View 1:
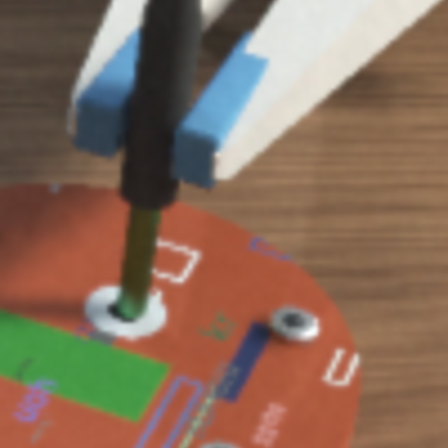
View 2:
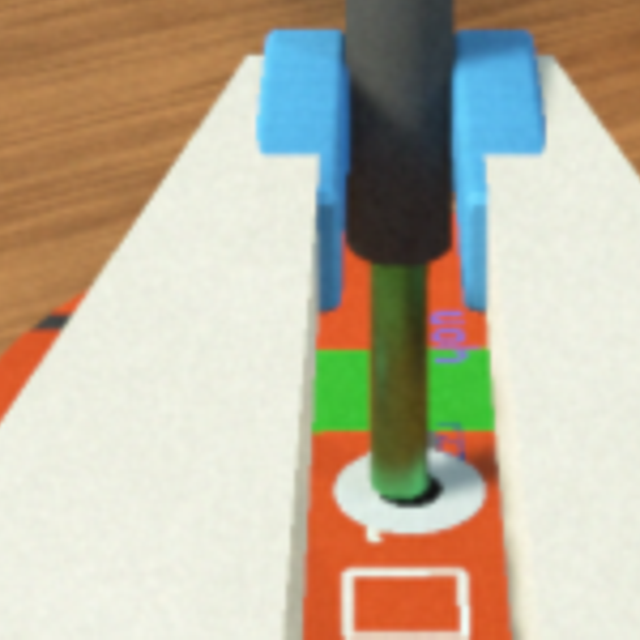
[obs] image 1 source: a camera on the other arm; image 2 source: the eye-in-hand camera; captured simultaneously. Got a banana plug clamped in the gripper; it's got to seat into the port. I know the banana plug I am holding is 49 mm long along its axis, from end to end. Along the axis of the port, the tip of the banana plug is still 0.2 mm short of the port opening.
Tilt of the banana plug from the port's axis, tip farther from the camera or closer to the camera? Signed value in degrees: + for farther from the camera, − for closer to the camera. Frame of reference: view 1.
0
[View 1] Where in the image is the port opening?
(125,311)
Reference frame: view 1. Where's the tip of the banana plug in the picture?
(131,311)
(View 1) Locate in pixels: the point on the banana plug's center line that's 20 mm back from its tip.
(149,180)
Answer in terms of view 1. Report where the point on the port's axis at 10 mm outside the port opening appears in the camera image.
(134,247)
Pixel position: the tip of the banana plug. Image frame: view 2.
(399,489)
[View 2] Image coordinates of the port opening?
(410,489)
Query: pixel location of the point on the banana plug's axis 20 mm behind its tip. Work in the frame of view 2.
(399,214)
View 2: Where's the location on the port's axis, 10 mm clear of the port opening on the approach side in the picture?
(410,354)
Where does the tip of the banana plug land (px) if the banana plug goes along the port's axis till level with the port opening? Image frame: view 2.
(399,491)
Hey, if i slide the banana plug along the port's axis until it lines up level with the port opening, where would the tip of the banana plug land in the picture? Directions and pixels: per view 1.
(131,312)
